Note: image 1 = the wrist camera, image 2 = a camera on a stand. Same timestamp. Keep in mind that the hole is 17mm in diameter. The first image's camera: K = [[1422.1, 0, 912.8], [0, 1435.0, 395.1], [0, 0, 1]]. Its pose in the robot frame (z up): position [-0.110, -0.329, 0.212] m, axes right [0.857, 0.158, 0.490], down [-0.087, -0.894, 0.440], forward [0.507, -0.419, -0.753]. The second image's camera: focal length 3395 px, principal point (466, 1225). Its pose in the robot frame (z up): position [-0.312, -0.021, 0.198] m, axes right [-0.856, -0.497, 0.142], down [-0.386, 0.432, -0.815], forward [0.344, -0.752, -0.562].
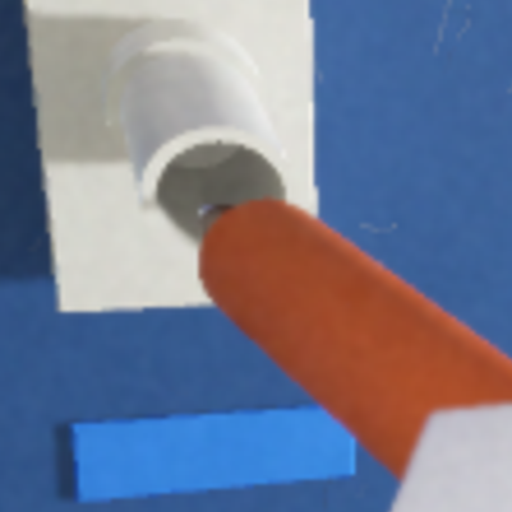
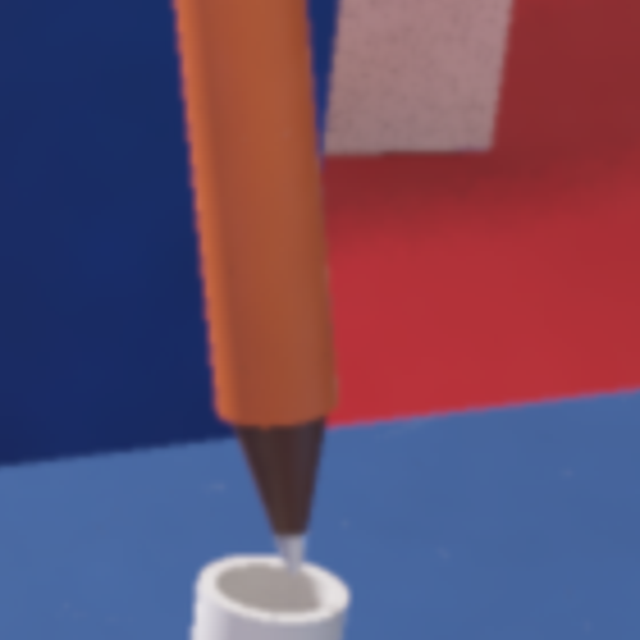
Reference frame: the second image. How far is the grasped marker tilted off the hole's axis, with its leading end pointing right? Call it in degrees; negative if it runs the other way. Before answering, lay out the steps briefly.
Leading end at (294, 572)
50 mm back along its center line: (260, 214)
If it were straight, that would be at (337, 222)
The difference has a component of 76.8 px left
At about 7.6 px/mm, that's 76.8 / 7.6 = 10.1 mm
Its rear end leans asin(10.1 / 50) = 12° that way, so its leading end points right
Answer: 12
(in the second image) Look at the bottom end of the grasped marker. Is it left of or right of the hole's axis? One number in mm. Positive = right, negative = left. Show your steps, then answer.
Leading end at (294, 572), hole at (274, 588)
Gap along the axis ≈ 3.1 mm
Pushed straight in, it lands at (291, 592)
Its miss has a component of 18.1 px right
Scale that way ≈ 7.13 px/mm
Offset = 18.1 / 7.13 = 2.5 mm
Answer: 2.5
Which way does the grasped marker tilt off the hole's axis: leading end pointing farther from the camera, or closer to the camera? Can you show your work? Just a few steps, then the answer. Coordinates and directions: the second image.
If it were straight, the grasped marker would be seen about 66° from end-on
It's seen about 69° from end-on
Its rear end leans 69 - 66 = 3° farther from the camera, so its leading end points closer to the camera
Answer: Closer
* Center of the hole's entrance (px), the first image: (222, 198)
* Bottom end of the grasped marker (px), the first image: (205, 211)
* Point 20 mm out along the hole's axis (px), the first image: (240, 249)
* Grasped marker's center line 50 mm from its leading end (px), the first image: (343, 326)
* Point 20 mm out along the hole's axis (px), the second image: (290, 454)
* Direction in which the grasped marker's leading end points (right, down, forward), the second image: [0.06, 0.84, 0.53]
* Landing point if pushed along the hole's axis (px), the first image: (202, 203)
